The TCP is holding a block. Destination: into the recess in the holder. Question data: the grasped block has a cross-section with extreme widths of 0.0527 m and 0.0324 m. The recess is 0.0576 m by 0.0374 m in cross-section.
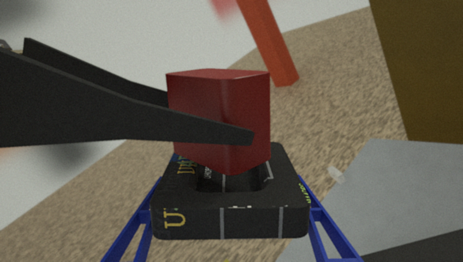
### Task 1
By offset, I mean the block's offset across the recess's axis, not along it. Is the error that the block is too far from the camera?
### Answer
No
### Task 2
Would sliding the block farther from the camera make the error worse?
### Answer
No
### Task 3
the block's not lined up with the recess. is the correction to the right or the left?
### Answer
to the right
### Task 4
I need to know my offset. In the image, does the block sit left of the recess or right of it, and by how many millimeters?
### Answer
Left of it, 4.6 mm
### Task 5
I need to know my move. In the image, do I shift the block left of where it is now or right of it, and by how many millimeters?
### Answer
Right of it, 4.6 mm
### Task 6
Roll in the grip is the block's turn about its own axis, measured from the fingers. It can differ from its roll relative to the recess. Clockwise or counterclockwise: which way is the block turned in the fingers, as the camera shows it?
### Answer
counterclockwise
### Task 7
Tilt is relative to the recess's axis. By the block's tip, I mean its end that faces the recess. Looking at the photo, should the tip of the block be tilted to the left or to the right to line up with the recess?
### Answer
To the left.
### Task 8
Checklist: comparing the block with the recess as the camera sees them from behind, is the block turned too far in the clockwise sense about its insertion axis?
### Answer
No
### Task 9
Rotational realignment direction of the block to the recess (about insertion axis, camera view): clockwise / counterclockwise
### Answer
clockwise
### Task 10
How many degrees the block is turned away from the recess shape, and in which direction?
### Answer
43° counterclockwise
